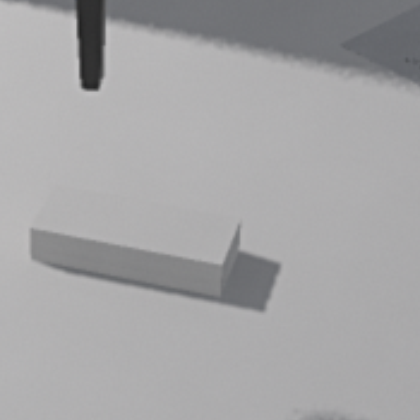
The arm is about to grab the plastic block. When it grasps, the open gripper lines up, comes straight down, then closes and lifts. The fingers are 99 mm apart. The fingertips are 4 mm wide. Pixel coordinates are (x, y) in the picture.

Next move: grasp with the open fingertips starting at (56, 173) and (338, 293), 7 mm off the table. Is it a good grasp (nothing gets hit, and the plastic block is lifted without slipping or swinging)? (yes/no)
no
